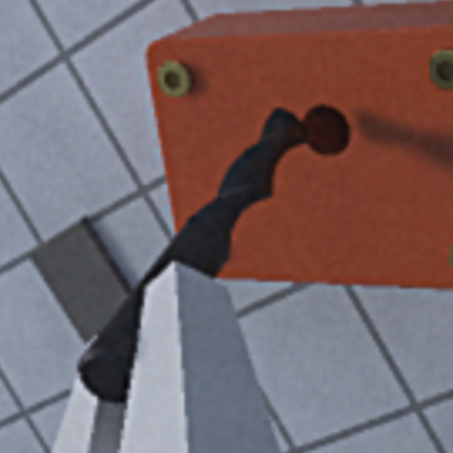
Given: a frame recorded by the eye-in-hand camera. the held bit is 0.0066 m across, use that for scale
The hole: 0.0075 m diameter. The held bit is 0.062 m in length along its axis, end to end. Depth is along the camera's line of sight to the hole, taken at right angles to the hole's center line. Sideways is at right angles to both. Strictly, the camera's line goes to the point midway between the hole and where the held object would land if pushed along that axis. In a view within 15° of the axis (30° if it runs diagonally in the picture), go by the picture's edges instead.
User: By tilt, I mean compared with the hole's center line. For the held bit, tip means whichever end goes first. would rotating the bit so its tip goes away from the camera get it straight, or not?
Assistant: no
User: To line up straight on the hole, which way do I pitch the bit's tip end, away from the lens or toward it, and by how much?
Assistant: Toward the lens, 2.9°
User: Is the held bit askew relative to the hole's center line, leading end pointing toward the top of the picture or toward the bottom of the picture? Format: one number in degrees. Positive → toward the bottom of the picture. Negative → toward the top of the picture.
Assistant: -10.4
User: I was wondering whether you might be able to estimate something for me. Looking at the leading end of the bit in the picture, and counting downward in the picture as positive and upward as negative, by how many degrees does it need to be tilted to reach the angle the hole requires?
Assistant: +10.4°
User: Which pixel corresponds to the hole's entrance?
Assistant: (326, 130)
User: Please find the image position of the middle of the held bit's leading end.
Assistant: (292, 125)
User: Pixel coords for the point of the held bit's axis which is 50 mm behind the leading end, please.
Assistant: (152, 315)
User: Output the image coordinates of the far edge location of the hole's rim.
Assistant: (306, 143)
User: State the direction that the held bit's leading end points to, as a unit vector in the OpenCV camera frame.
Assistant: [0.32, -0.48, 0.82]
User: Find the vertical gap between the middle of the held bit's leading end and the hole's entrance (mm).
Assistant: 6 mm
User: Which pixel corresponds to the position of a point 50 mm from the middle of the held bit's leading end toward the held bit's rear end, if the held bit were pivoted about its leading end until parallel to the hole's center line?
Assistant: (85, 256)
